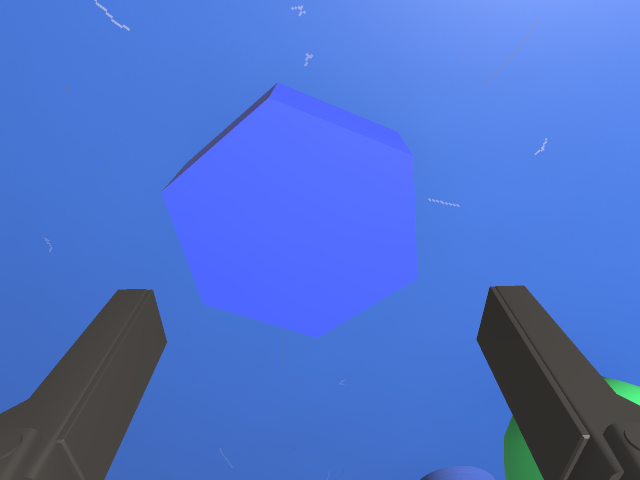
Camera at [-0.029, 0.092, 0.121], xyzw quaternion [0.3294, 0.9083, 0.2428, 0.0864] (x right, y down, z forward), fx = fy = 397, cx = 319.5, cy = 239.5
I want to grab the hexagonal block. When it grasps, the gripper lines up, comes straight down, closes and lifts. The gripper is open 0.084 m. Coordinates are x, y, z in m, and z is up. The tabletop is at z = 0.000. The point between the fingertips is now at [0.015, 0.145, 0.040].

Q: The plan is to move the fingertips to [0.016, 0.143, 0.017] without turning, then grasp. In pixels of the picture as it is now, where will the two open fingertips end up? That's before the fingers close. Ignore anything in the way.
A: [177, 263] and [446, 260]

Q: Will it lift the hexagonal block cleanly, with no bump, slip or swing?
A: Yes

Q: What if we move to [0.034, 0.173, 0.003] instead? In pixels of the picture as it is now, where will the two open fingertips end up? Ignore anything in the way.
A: [218, 318] and [437, 316]

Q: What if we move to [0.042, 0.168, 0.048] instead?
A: [154, 427] and [446, 424]

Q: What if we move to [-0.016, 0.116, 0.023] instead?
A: [169, 137] and [510, 134]
